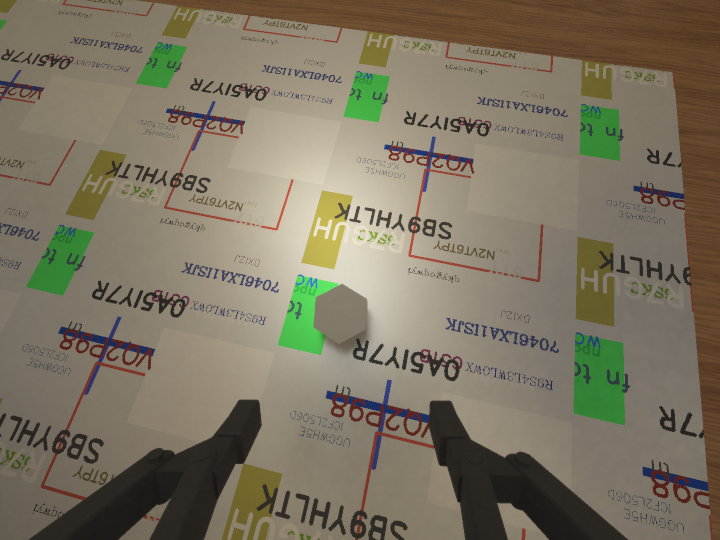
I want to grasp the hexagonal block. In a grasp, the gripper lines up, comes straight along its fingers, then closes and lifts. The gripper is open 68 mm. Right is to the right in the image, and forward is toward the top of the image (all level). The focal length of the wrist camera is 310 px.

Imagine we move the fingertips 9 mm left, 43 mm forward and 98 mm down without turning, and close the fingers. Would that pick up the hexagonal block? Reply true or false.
true

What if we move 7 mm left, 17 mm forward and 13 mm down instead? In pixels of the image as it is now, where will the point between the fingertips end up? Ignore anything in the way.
[331, 367]

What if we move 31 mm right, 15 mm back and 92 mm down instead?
[400, 416]

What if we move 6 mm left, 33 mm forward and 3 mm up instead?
[331, 330]

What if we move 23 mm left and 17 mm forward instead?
[290, 368]
